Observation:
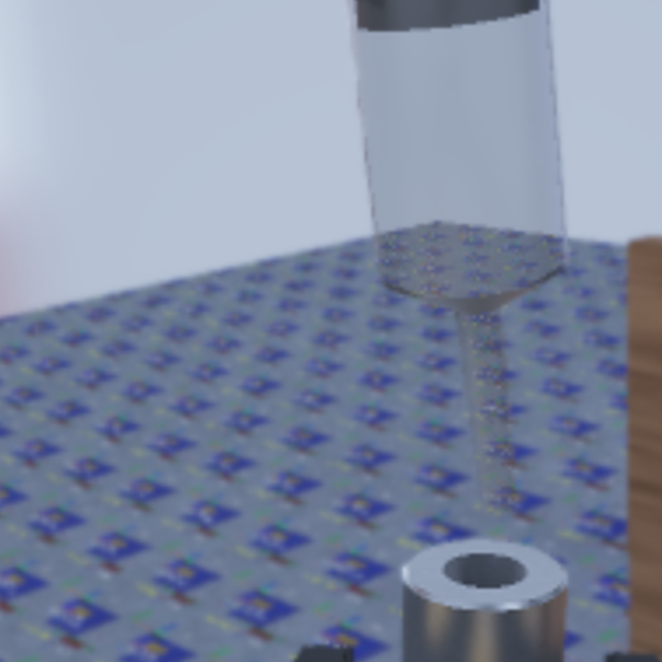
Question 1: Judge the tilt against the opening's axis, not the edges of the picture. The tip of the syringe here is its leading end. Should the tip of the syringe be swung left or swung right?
It should be swung left.
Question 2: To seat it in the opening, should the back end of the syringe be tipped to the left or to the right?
right
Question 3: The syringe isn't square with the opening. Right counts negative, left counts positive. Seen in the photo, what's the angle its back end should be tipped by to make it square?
-7°
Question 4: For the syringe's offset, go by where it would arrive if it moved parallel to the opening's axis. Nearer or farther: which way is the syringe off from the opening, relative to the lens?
Nearer
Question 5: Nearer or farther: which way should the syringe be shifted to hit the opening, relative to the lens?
Farther
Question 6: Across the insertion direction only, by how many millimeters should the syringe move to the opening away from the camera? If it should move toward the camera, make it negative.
+1.5 mm
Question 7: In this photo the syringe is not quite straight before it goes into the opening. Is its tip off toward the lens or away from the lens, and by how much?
Away from the lens, 4°
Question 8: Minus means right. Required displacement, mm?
0.9 mm
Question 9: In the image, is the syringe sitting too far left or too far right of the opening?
Right
